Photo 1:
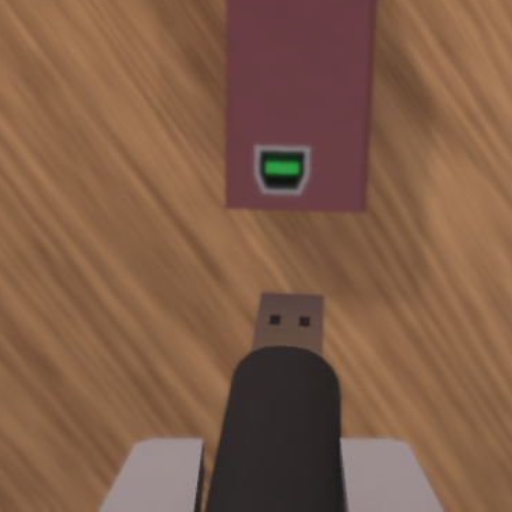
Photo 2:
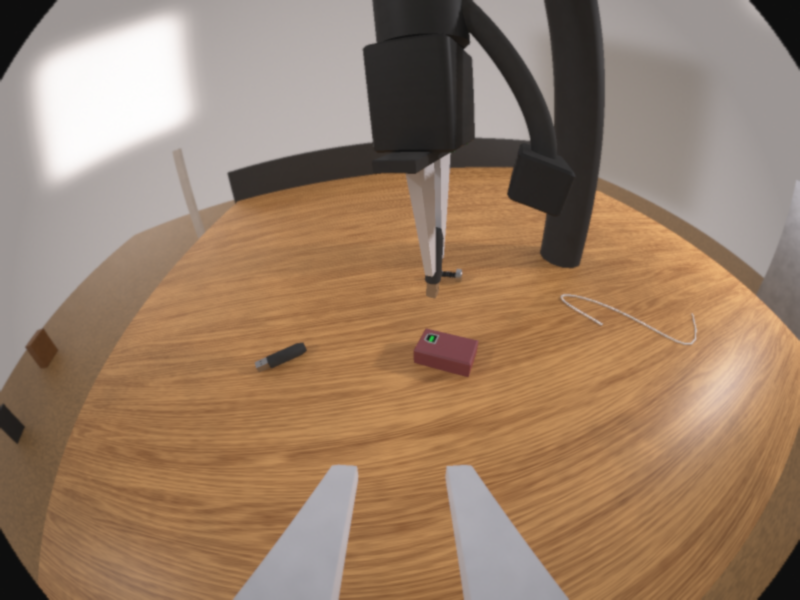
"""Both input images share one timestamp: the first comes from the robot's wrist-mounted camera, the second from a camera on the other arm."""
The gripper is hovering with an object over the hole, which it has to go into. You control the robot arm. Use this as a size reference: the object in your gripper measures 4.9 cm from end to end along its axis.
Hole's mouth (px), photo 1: (281, 170)
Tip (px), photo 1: (292, 318)
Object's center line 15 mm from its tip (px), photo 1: (283, 407)
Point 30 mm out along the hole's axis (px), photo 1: (279, 259)
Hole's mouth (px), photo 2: (431, 338)
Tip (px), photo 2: (432, 295)
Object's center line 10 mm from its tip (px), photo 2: (432, 282)
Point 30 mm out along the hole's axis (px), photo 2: (431, 309)
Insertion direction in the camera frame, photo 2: [0.06, 0.79, 0.61]
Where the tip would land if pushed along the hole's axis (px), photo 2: (431, 340)
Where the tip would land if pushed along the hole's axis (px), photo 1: (291, 165)
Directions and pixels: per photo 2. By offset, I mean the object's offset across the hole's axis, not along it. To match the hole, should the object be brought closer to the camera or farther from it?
Farther
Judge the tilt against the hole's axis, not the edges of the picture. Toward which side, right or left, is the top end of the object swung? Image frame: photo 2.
right
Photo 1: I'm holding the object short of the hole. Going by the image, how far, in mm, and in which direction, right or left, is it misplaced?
1.9 mm, right
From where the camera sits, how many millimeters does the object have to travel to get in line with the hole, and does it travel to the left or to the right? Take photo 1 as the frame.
1.9 mm, to the left
